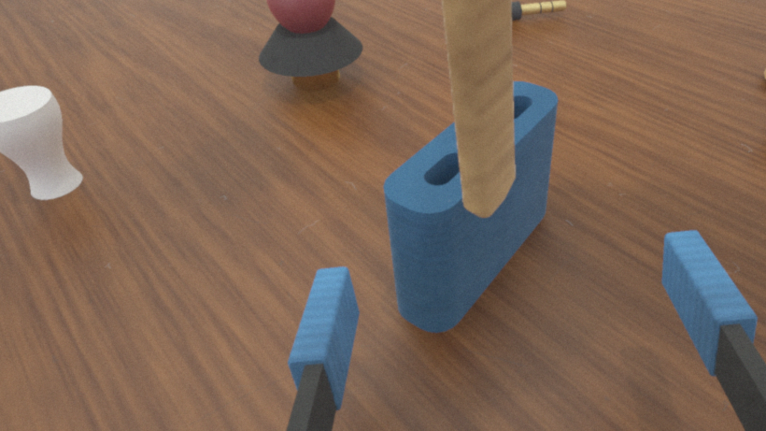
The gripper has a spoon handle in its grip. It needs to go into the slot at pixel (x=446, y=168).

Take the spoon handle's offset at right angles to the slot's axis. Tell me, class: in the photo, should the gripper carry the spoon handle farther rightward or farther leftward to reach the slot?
It should carry it farther leftward.
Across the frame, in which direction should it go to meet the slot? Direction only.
left
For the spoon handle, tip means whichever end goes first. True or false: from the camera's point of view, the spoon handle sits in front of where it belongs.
True
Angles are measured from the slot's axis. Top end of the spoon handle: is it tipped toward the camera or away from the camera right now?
toward
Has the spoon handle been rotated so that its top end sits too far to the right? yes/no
no
